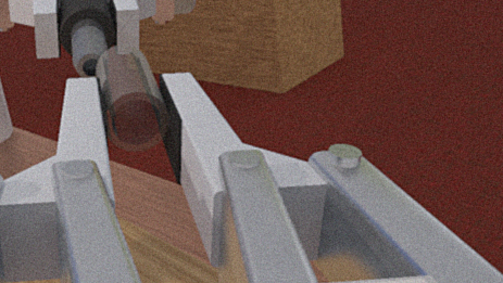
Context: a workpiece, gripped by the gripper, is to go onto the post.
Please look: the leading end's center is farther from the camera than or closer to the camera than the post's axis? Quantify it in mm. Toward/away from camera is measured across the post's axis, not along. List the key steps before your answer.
Leading end at [122, 69], post at [92, 67]
Gap along the axis ≈ 0.7 mm
Pushed straight on, it lands at [122, 68]
Its miss has a component of 7.1 px farther from the camera
Scale that way ≈ 3.83 px/mm
Offset = 7.1 / 3.83 = 1.9 mm
=> 1.9 mm farther

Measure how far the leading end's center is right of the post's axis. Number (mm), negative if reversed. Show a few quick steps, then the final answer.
Leading end at [122, 69], post at [92, 67]
Gap along the axis ≈ 0.7 mm
Pushed straight on, it lands at [122, 68]
Its miss has a component of 29.0 px right
Scale that way ≈ 4.09 px/mm
Offset = 29.0 / 4.09 = 7.1 mm
=> 7.1

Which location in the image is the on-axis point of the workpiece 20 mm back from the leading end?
[131, 101]

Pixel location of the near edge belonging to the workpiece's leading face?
[117, 45]

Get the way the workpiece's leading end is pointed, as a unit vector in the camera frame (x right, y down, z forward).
[-0.08, -0.37, 0.93]

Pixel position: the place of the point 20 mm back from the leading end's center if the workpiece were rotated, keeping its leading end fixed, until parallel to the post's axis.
[131, 101]
